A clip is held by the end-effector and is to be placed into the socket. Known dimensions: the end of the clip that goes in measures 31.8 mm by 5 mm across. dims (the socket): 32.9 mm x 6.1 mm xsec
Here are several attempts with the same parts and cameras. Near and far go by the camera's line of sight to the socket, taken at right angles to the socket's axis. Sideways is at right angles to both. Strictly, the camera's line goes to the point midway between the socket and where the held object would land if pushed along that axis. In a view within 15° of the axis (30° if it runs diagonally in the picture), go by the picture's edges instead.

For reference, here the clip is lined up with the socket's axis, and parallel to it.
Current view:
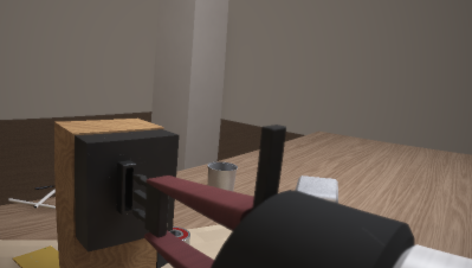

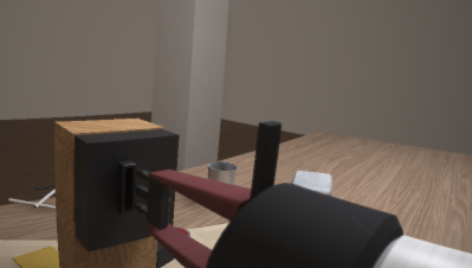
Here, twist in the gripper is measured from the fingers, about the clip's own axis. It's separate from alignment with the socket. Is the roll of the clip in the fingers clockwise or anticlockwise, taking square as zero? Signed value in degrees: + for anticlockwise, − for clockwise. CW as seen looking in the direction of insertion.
-1.6

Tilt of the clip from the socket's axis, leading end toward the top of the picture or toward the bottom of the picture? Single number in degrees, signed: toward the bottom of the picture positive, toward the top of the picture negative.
1.7

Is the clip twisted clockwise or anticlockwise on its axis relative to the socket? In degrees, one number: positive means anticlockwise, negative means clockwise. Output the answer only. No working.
-1.6

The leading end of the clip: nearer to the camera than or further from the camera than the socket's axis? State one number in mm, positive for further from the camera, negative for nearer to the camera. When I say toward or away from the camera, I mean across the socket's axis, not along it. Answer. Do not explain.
5

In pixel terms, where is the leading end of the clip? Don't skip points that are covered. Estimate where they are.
(138, 189)

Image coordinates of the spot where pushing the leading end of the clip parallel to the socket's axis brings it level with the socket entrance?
(136, 188)

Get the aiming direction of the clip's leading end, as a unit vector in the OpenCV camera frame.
[-0.62, -0.03, 0.79]

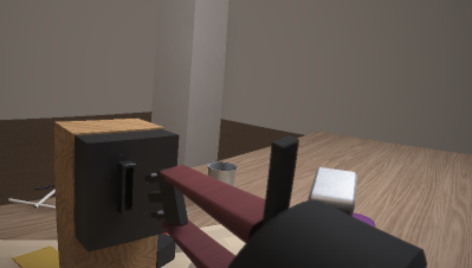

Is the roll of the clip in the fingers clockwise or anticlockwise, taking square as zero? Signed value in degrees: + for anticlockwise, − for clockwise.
-9.7

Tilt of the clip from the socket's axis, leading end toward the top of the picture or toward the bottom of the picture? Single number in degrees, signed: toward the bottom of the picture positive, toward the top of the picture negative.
15.8

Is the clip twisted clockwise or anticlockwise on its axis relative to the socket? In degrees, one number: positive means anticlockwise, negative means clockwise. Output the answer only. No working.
1.1

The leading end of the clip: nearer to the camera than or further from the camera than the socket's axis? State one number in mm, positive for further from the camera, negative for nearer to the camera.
7

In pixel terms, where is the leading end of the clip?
(151, 196)

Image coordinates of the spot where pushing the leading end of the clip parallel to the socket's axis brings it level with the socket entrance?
(138, 188)

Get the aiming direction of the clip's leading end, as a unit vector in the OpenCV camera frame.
[-0.59, 0.28, 0.75]

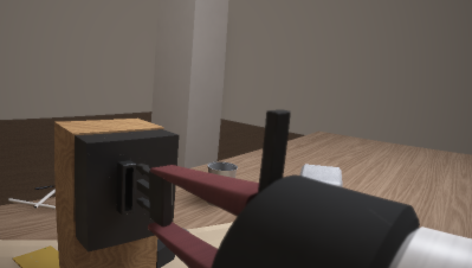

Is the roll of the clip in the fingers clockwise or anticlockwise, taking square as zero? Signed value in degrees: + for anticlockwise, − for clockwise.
5.1

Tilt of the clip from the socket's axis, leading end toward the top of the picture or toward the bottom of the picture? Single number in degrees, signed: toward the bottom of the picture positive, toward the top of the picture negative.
-1.6

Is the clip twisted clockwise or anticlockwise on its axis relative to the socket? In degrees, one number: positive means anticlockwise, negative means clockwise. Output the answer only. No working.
5.1

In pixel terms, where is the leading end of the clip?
(139, 183)

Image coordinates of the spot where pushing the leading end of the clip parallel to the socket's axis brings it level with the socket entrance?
(132, 179)

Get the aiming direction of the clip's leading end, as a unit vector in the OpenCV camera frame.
[-0.61, -0.10, 0.78]

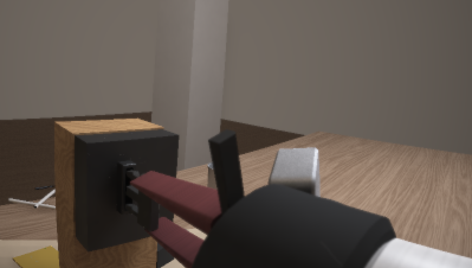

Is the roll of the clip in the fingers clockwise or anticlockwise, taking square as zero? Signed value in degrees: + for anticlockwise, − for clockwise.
-18.9

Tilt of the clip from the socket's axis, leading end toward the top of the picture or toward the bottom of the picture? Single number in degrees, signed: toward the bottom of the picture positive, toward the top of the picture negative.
0.0

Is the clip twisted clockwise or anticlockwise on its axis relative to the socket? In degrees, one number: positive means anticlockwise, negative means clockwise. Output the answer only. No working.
0.0

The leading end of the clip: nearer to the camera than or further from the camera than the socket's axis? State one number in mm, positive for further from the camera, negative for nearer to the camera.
0

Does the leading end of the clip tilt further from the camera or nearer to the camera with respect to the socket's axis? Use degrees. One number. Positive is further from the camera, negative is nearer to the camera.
0.0

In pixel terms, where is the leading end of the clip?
(129, 189)

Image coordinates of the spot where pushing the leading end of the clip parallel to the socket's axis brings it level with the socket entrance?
(128, 189)

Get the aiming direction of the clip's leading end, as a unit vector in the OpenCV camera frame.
[-0.62, -0.07, 0.79]

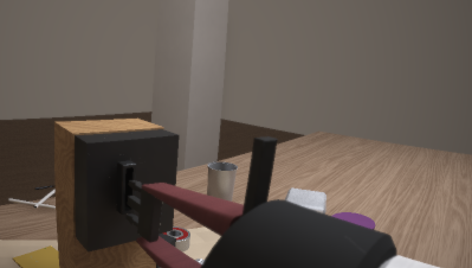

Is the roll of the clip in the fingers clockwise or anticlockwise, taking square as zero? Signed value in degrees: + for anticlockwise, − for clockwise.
0.0

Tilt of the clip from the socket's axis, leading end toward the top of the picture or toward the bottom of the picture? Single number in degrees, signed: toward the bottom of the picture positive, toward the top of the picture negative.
0.0

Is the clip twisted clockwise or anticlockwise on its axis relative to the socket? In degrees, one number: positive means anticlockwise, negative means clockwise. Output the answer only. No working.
-3.4

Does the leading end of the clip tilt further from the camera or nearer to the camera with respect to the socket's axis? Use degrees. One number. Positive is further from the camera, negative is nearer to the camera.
0.0

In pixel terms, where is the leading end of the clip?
(130, 199)

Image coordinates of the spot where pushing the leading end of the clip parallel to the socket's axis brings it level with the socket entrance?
(128, 198)

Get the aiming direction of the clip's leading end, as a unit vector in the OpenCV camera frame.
[-0.62, -0.07, 0.79]

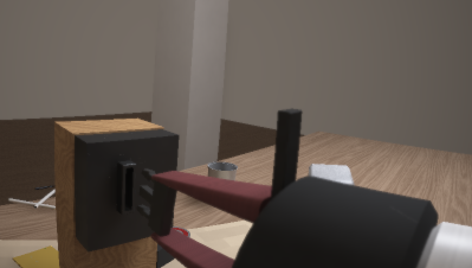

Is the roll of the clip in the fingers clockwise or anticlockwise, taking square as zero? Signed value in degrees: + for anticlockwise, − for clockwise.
-5.6

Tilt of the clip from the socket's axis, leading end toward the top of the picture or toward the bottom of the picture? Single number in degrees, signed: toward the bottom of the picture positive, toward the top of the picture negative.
-4.2

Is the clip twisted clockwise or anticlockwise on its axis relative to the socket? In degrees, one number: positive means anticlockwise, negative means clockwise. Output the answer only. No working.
-4.4

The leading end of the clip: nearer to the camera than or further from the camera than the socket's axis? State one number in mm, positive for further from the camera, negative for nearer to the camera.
-5

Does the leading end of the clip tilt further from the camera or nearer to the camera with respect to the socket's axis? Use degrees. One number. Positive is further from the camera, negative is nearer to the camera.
1.6

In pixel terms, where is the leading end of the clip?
(142, 189)

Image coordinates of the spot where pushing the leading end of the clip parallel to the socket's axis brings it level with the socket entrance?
(128, 180)

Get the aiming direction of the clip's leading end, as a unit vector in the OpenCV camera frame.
[-0.56, -0.11, 0.82]
